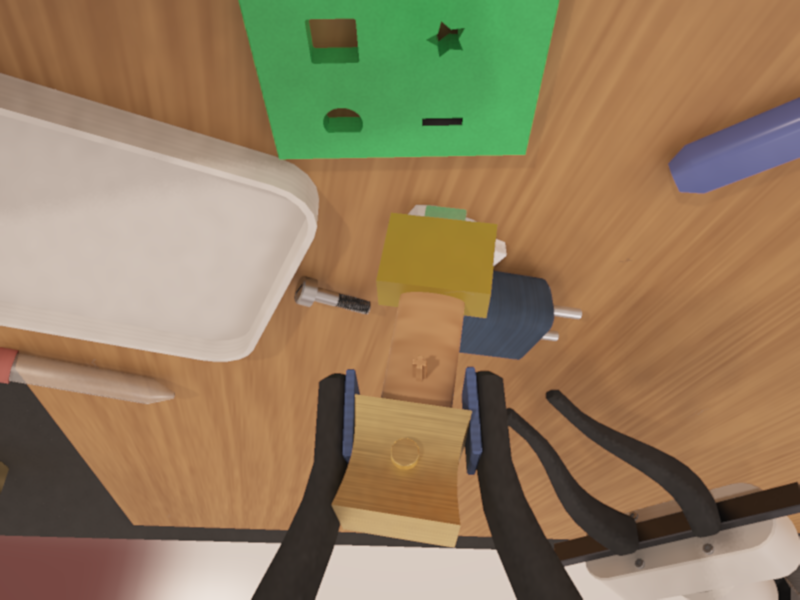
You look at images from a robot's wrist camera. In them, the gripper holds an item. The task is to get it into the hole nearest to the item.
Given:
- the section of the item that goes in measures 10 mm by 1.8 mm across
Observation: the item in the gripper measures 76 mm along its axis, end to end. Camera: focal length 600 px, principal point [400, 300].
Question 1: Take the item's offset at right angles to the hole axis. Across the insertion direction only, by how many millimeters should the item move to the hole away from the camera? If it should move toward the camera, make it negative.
-2.0 mm

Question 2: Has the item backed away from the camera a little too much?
Yes

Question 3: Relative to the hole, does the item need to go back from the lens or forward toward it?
Forward toward the lens, 2.0 mm.

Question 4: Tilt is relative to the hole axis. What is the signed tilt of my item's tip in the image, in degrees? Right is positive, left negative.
9.5°

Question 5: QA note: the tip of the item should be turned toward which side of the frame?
Left
